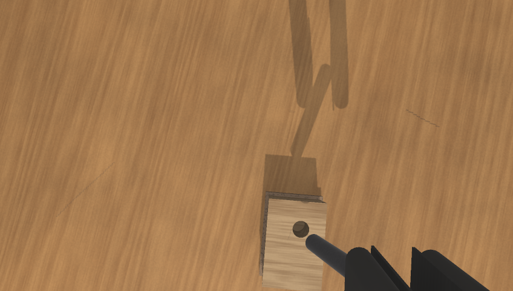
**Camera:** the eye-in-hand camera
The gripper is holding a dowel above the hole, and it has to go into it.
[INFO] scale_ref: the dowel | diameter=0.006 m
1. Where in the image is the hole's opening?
(300, 229)

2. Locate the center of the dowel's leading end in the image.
(312, 241)

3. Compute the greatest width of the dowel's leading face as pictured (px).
13 px

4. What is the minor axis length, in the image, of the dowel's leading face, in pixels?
12 px

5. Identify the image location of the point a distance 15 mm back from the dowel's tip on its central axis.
(331, 255)

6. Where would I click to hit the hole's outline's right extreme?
(309, 229)

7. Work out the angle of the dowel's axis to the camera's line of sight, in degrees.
28°

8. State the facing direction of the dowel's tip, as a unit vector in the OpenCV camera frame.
[-0.24, -0.02, 0.97]

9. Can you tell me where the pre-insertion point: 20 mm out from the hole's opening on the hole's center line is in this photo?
(306, 238)

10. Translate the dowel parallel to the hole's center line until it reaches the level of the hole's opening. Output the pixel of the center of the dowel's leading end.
(306, 232)

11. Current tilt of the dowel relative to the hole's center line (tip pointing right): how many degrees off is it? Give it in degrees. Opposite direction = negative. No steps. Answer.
-16

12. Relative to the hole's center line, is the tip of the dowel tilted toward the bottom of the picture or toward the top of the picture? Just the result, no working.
up
